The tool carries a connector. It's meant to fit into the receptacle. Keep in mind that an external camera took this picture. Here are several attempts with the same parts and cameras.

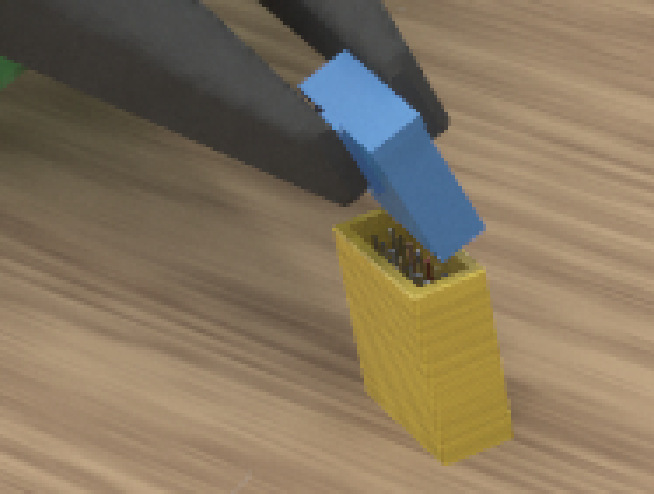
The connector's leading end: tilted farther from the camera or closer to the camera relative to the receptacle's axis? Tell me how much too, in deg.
8 deg farther

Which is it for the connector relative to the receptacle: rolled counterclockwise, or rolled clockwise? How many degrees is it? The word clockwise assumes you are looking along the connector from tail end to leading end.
2 deg clockwise

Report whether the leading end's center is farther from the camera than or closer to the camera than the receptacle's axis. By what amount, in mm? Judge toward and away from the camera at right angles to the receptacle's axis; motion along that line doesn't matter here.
0.2 mm farther
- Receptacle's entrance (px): (407, 246)
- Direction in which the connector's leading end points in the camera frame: [0.40, 0.57, 0.72]

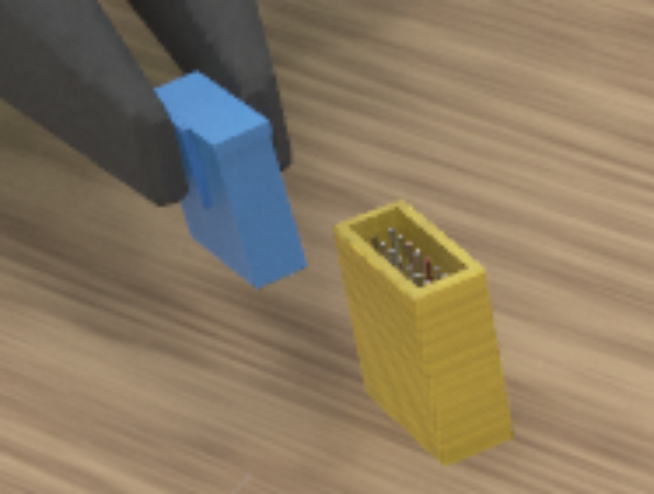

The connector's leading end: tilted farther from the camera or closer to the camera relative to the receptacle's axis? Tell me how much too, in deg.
3 deg closer

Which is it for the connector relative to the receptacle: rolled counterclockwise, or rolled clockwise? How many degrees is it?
1 deg counterclockwise

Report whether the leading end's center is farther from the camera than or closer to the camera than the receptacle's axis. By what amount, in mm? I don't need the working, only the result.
9.0 mm closer
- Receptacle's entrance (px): (407, 246)
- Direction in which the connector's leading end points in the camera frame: [0.19, 0.77, 0.60]

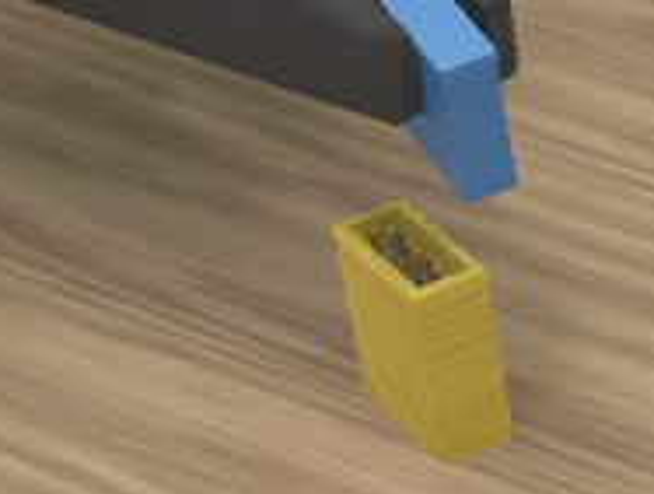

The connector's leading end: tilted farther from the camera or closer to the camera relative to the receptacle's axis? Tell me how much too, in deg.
6 deg farther

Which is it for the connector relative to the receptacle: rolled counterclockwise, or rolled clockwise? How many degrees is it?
6 deg clockwise

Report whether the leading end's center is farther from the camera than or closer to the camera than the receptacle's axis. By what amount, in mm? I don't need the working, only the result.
0.2 mm farther
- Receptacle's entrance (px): (407, 246)
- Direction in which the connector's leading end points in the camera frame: [0.12, 0.68, 0.72]

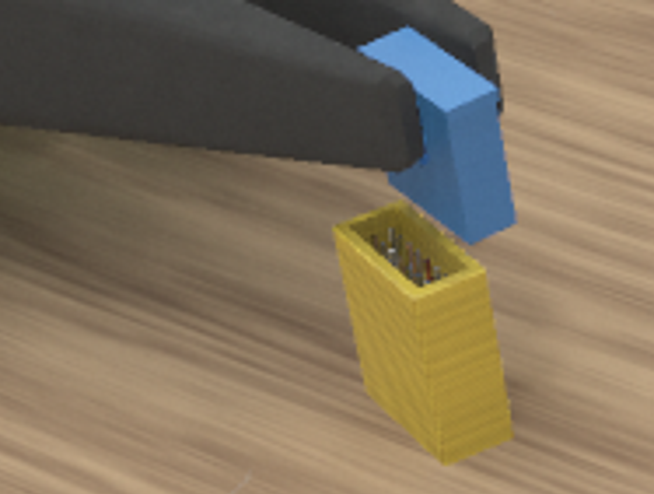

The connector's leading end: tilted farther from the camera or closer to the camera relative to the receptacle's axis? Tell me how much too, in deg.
3 deg farther

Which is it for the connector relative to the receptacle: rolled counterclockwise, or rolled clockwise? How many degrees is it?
4 deg counterclockwise

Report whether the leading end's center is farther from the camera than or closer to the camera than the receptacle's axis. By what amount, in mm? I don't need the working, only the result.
5.1 mm farther
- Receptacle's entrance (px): (407, 246)
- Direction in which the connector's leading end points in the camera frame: [0.12, 0.72, 0.68]

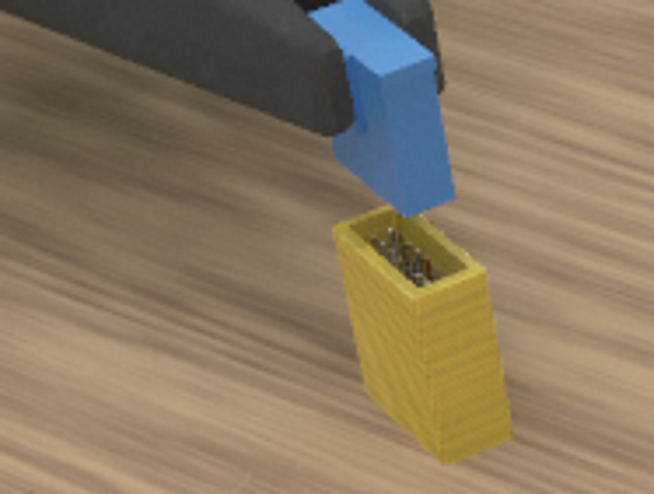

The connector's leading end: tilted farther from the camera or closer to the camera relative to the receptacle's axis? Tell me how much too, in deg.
0 deg

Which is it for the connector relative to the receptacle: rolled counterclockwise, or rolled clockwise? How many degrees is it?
0 deg

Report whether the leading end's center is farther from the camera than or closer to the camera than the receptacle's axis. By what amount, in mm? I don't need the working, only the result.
0.0 mm
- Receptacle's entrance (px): (407, 246)
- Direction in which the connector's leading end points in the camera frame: [0.12, 0.75, 0.65]

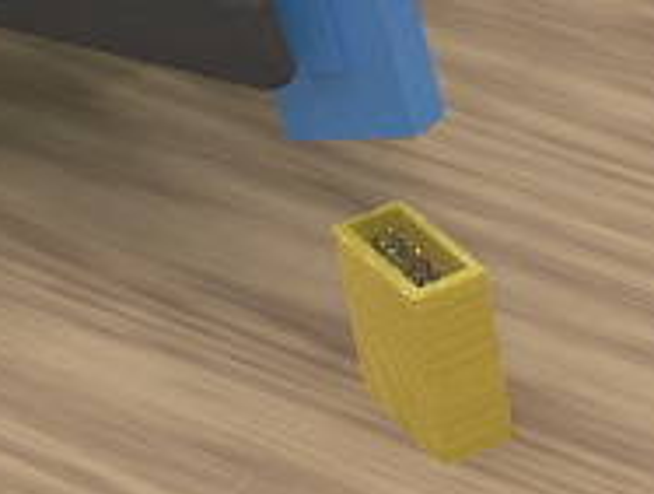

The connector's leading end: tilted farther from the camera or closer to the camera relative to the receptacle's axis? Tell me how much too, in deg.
11 deg closer

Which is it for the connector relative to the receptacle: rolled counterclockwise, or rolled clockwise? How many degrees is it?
31 deg counterclockwise

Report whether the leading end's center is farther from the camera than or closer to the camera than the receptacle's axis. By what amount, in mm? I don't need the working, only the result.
7.8 mm farther
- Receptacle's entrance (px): (407, 246)
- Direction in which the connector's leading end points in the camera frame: [0.21, 0.84, 0.49]
